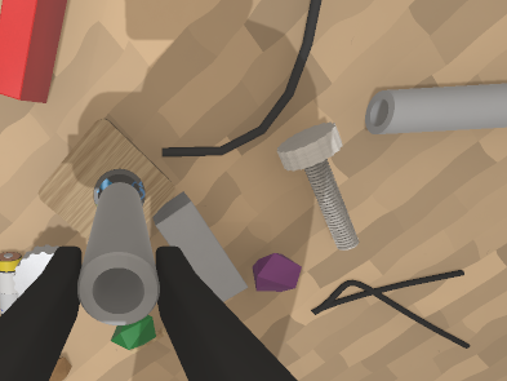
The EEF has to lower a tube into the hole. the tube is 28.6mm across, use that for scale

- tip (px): (119, 203)
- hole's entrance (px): (119, 195)
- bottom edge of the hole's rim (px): (119, 216)
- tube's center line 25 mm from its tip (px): (119, 213)
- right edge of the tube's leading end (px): (141, 203)
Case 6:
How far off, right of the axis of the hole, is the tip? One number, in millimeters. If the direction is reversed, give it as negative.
0.3
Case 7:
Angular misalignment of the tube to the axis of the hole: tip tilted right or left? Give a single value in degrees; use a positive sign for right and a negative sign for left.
0.4
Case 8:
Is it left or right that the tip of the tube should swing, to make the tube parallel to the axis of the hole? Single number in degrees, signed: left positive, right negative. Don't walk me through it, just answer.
0.4
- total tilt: 0.4 degrees
